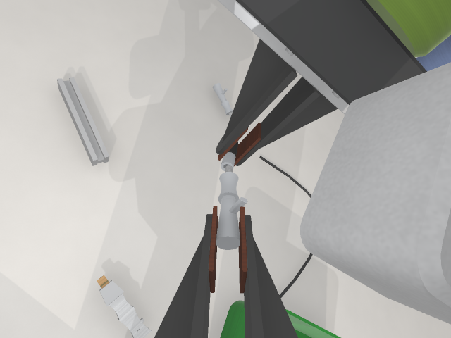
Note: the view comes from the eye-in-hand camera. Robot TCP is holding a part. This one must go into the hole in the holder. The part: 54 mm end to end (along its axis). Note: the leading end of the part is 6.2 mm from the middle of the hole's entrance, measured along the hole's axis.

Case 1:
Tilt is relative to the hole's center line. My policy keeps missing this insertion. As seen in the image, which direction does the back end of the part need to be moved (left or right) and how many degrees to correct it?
Left, 8 degrees
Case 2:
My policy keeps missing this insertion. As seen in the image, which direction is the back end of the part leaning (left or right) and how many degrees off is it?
Right, 8 degrees
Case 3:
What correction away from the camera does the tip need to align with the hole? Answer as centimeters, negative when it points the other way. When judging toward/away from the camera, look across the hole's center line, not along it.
0.53
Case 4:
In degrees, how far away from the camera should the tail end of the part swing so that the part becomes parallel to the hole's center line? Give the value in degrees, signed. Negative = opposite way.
1
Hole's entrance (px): (227, 167)
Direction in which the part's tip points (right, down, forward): [0.01, -0.67, 0.74]
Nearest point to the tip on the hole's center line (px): (225, 173)
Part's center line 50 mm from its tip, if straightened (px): (213, 235)
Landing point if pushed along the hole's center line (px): (230, 161)
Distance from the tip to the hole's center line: 0.54 cm
